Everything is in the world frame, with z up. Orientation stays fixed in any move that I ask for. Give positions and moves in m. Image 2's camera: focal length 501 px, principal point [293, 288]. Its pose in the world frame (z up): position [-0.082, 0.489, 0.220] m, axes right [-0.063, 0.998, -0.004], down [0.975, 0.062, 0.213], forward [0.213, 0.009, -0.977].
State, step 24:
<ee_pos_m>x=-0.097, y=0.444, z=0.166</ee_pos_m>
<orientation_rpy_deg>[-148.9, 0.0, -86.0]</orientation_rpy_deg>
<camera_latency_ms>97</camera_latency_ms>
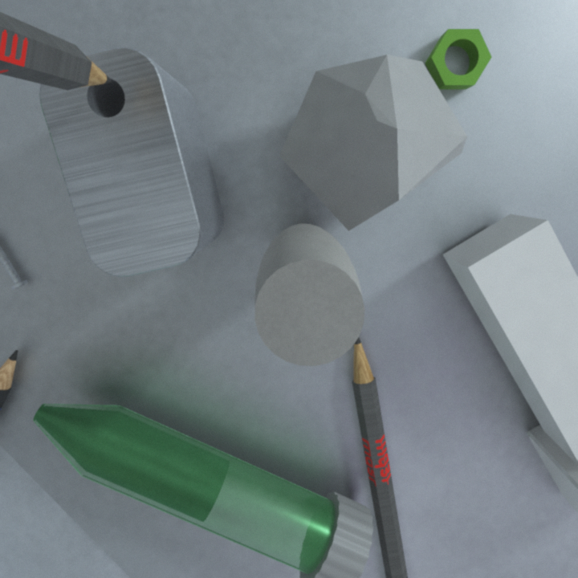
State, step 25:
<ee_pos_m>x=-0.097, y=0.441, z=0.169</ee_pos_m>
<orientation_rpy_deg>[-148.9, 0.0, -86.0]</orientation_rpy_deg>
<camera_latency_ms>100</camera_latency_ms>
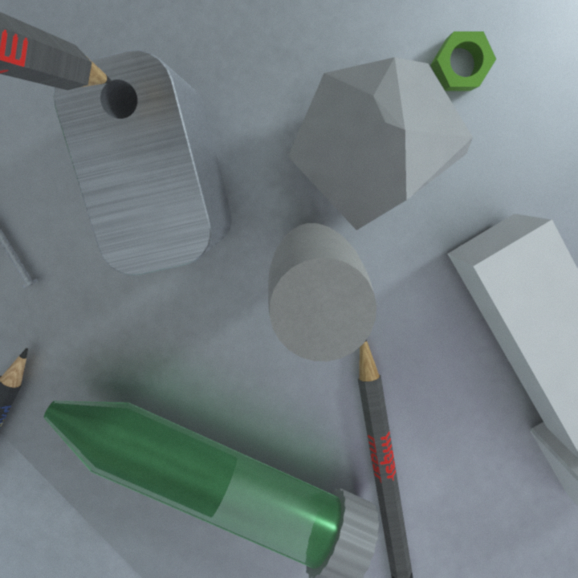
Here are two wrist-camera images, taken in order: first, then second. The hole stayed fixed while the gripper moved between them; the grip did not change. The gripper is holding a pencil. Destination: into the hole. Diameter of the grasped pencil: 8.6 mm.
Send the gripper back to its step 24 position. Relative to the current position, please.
x=0.000, y=0.003, z=-0.003
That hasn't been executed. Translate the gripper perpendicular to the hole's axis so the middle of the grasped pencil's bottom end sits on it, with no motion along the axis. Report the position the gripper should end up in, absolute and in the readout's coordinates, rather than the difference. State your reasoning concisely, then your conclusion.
Now at x=-0.097, y=0.441, z=0.169
Move by x=0.003, y=-0.001, z=0.000
x: -0.097 + 0.003 = -0.094
y: 0.441 - 0.001 = 0.440
z: 0.169 + 0.000 = 0.169
So: x=-0.094, y=0.440, z=0.169
